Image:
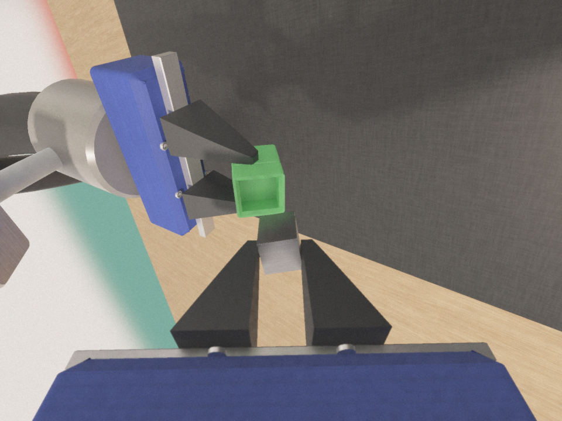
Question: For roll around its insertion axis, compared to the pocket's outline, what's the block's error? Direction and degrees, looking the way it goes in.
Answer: Counterclockwise 8.8°

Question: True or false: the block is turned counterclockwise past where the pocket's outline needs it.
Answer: True

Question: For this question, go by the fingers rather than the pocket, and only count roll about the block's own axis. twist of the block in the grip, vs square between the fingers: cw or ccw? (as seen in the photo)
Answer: ccw

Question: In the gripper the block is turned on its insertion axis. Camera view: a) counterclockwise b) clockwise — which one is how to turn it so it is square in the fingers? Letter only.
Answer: b

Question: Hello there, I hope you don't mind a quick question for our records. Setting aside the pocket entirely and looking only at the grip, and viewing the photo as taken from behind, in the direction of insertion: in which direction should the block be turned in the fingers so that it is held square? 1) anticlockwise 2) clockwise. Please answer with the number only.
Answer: 2

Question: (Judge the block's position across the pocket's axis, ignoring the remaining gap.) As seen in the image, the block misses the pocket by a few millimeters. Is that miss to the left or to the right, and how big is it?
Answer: To the right, 6.7 mm

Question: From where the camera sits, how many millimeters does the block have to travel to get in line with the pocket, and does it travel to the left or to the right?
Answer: 6.7 mm, to the left

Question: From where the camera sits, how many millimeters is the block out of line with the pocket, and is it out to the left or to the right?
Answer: 6.7 mm, to the right

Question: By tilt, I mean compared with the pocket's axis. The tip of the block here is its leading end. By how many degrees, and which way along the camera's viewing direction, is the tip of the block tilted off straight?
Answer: 10.4° away from the camera

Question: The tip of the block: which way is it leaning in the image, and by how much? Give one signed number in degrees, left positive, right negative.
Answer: -7.2°

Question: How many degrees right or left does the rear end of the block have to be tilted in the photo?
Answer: 7.2° right.

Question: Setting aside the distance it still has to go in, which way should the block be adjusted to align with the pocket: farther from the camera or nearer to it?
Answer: Nearer
